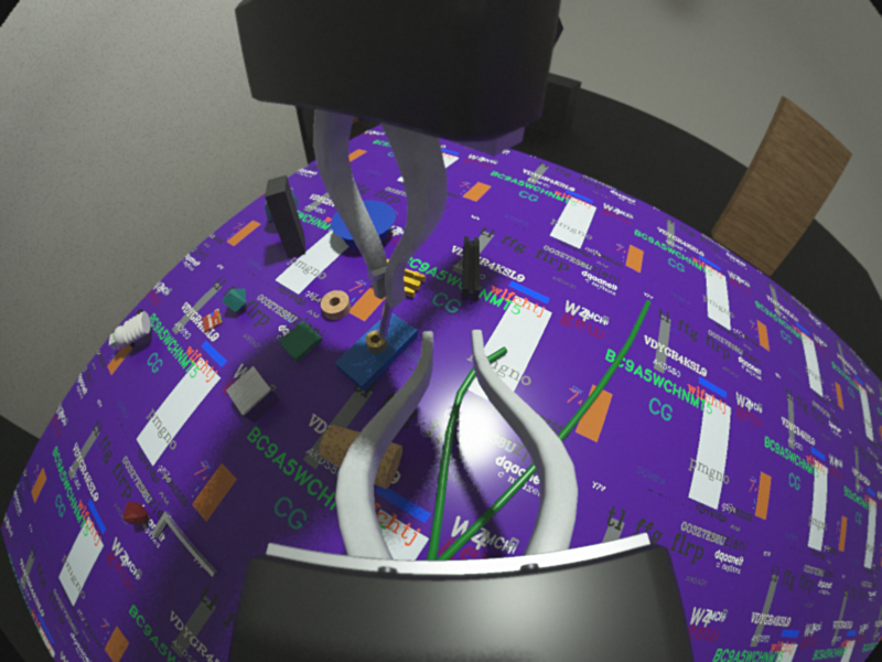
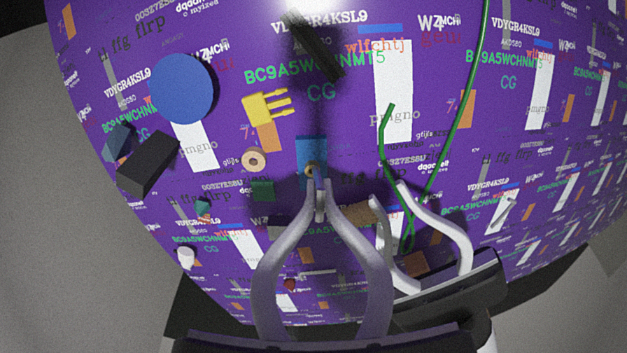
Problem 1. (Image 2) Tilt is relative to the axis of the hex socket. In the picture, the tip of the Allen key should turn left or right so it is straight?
right

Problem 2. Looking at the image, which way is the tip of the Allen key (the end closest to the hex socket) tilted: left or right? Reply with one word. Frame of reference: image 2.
left

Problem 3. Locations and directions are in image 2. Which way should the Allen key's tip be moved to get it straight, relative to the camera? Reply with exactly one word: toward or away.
toward

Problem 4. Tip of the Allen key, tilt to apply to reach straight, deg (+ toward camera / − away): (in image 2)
18°

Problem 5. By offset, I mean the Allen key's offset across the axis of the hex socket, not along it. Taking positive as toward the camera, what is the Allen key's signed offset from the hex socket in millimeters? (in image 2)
+3.8 mm

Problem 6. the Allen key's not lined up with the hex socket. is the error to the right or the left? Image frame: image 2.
to the right
